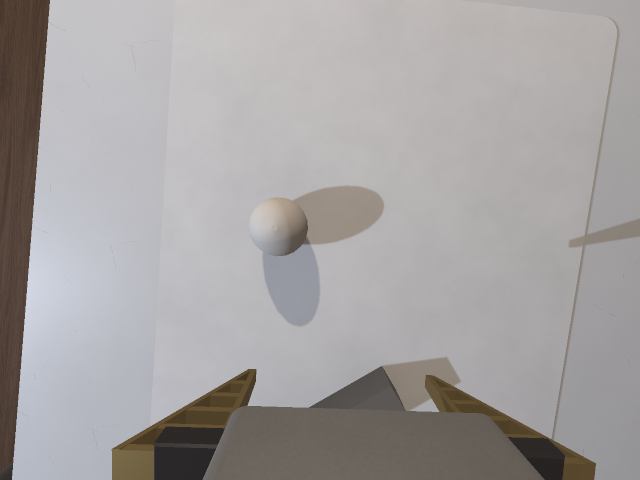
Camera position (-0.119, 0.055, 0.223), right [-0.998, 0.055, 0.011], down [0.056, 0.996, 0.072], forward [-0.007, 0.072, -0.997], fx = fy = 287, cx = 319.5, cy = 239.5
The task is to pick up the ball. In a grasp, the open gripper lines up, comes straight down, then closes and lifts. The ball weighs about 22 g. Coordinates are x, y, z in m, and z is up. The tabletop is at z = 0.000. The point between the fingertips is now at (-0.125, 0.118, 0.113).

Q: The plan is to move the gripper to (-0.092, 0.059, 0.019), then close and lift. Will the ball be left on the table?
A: No

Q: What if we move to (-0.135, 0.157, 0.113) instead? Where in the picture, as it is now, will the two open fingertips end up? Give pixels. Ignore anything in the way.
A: (288, 466) and (452, 471)

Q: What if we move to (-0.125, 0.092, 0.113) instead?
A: (251, 309) and (423, 315)

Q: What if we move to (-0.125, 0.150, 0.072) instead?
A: (276, 391) and (398, 395)

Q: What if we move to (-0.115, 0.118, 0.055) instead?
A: (259, 323) and (371, 327)

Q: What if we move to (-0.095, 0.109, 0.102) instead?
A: (189, 346) and (344, 351)

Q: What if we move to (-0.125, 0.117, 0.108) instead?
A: (258, 365) and (420, 371)

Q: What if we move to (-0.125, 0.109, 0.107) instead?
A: (257, 344) and (418, 350)

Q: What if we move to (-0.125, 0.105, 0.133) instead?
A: (240, 369) and (446, 376)
